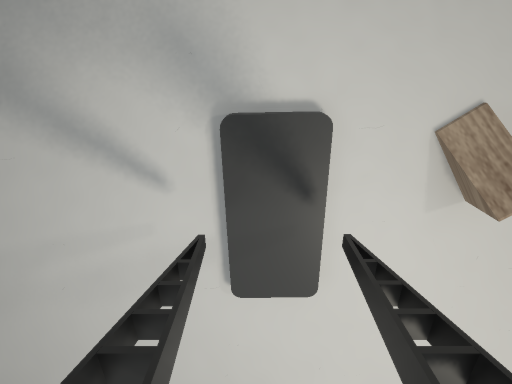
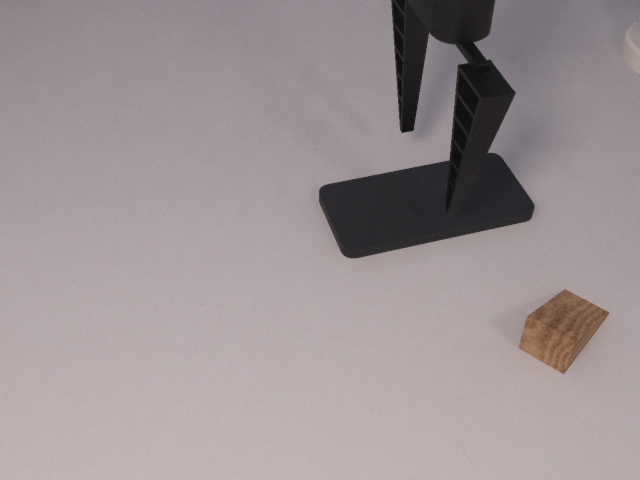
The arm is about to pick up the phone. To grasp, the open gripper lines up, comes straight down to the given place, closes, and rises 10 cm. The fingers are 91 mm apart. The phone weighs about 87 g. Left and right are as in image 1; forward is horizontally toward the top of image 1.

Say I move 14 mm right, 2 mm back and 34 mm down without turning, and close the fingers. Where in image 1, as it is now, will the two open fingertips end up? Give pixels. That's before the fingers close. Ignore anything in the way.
[231, 218] and [347, 218]

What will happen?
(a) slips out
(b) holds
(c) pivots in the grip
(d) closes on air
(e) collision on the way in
e

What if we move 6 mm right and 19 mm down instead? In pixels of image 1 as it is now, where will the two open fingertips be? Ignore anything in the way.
[217, 226] and [343, 225]

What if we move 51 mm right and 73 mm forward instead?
[287, 130] and [451, 129]

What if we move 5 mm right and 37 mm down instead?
[220, 214] and [336, 214]

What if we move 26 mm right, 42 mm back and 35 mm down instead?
[247, 259] and [355, 259]

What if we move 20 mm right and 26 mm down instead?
[238, 221] and [360, 221]

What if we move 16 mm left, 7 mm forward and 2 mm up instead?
[179, 233] and [319, 232]

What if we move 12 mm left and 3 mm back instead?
[188, 244] and [324, 244]
